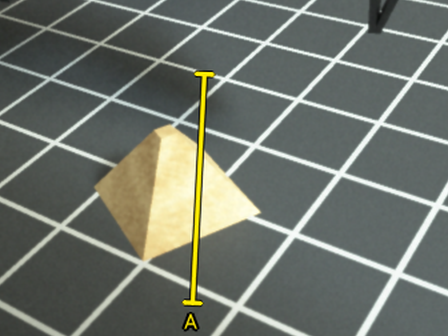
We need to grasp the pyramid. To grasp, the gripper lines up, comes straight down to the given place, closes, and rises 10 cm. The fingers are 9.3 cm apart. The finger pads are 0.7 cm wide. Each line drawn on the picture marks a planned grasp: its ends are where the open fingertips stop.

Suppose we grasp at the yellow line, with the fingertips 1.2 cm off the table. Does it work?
No.
